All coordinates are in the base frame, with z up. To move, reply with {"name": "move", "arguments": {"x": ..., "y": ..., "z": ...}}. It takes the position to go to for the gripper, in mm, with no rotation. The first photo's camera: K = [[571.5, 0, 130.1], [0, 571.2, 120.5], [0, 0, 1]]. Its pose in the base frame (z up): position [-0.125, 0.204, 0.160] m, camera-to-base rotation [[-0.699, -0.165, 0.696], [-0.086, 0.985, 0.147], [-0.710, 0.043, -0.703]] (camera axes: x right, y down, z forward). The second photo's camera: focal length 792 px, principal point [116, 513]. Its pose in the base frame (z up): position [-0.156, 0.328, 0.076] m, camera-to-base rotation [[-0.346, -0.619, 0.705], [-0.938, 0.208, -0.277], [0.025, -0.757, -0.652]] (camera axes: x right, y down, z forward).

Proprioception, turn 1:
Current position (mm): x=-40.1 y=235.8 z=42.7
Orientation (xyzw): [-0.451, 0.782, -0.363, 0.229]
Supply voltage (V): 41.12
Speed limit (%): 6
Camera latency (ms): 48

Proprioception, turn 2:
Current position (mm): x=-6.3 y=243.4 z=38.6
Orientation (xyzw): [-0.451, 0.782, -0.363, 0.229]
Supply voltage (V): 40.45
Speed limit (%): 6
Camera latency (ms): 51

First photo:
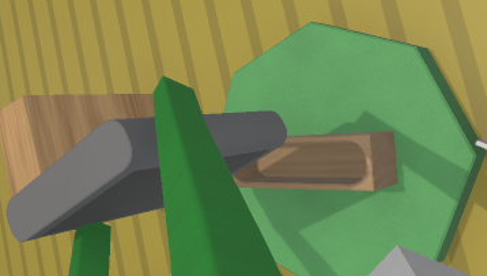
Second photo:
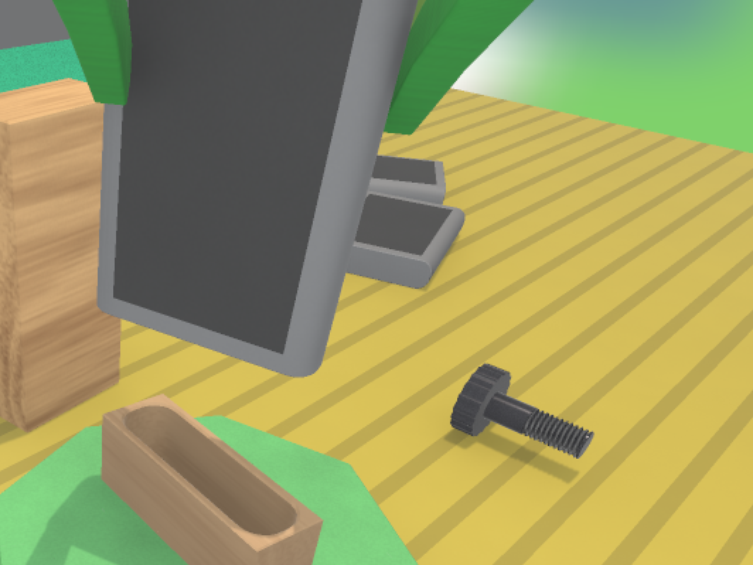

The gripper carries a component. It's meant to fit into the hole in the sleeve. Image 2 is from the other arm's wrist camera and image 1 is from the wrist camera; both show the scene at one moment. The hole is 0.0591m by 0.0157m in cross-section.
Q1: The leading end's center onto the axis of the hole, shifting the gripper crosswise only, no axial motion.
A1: {"name": "move", "arguments": {"x": -17.4, "y": 245.5, "z": 38.6}}

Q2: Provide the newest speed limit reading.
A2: 6%

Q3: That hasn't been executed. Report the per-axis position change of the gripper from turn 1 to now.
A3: x=33.8 y=7.6 z=-4.1
